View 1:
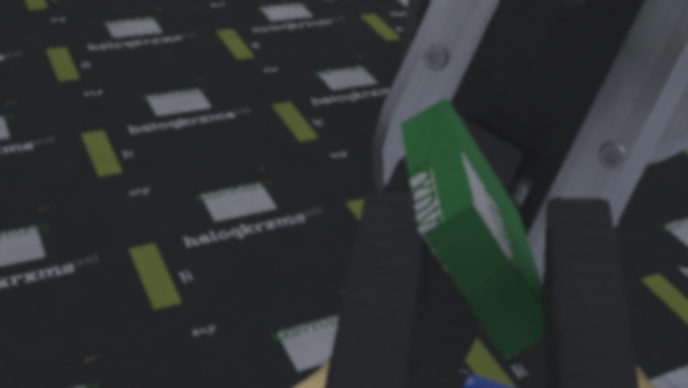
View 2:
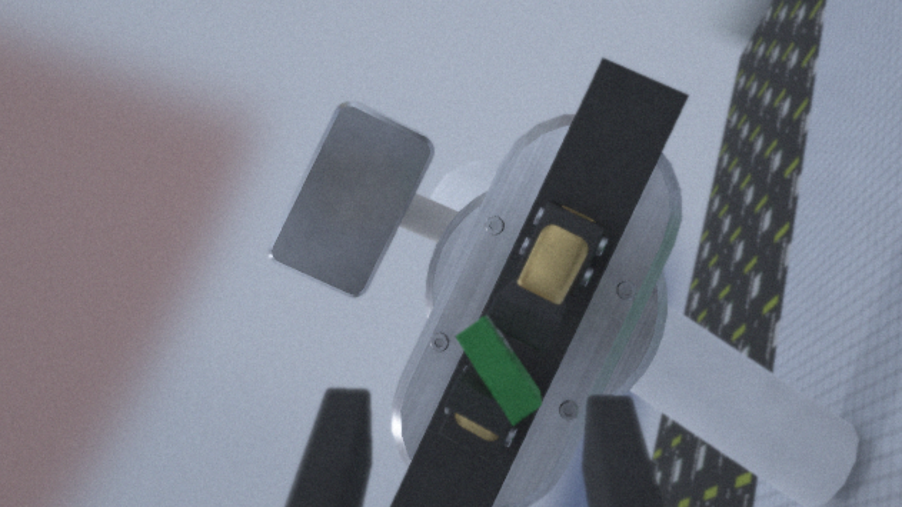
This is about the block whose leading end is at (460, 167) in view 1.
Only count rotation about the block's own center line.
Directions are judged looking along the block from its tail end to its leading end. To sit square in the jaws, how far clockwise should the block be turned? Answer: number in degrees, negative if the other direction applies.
29

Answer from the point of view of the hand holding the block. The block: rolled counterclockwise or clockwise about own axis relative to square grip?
counterclockwise

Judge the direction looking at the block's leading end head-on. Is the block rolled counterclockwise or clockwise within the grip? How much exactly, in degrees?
clockwise, 29°

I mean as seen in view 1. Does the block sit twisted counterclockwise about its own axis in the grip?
yes
